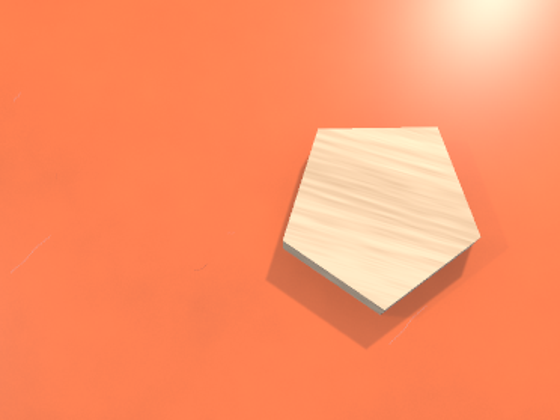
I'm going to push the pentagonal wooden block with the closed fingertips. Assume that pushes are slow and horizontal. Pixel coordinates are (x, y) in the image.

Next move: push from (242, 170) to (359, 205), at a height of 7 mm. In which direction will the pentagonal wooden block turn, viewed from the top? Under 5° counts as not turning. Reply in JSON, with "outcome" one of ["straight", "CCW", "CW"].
{"outcome": "straight"}
